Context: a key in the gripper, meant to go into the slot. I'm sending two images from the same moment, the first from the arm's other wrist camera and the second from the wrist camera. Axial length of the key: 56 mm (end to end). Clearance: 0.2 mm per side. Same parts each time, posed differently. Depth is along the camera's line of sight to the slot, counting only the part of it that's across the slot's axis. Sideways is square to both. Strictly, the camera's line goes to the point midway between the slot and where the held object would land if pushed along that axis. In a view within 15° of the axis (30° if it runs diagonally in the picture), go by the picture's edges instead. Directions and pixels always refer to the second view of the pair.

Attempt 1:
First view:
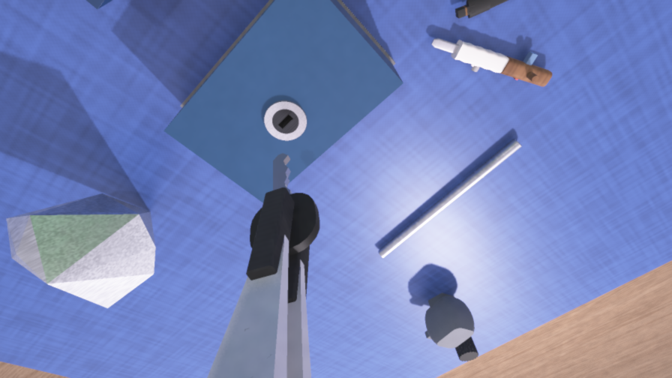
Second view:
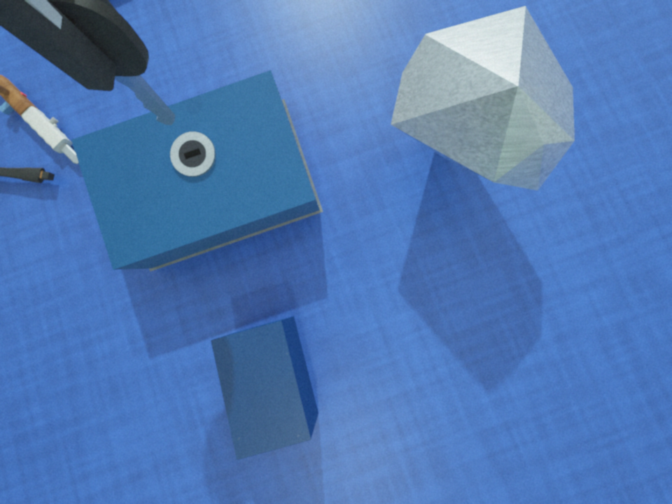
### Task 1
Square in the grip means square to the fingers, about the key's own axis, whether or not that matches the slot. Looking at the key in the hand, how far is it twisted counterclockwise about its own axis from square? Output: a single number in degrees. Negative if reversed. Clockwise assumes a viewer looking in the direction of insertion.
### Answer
0.1

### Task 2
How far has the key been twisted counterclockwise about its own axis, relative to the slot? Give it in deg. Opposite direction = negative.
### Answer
-22.8

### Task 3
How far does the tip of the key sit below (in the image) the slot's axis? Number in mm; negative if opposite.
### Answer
-5

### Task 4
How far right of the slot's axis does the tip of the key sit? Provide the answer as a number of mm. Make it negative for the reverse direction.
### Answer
2

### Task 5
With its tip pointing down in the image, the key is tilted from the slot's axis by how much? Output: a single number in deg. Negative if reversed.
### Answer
9.3

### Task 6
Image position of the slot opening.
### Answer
[192, 153]

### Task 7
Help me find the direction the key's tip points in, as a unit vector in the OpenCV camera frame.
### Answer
[0.05, 0.19, 0.98]

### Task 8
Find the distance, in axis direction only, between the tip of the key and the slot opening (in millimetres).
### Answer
27 mm

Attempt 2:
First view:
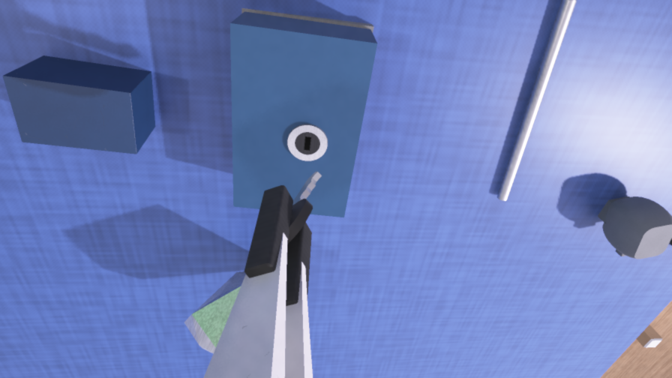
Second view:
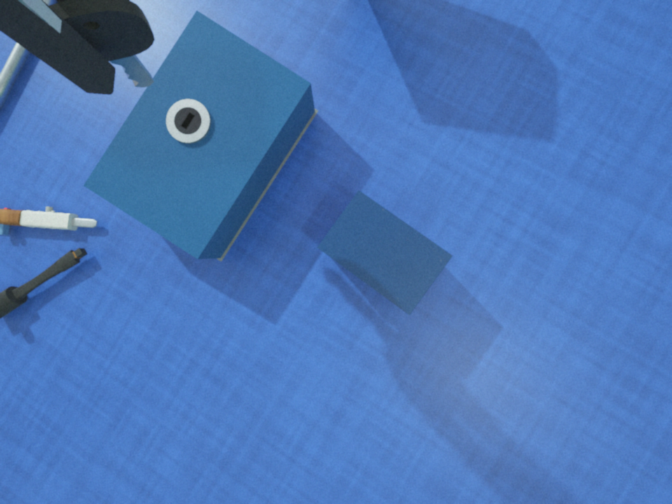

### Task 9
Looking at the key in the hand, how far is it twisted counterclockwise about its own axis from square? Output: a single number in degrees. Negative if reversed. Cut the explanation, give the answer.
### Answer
24.7

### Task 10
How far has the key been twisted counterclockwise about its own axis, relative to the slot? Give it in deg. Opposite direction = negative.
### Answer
-37.8

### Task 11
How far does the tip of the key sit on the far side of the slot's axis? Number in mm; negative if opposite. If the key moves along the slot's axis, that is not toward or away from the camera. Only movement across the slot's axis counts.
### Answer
6

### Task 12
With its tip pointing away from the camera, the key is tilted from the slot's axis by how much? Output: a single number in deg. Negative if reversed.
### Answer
15.9

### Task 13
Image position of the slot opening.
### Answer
[187, 120]

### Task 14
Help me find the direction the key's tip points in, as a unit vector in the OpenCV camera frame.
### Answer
[-0.24, -0.13, 0.96]

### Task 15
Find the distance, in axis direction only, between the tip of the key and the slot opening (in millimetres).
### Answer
30 mm
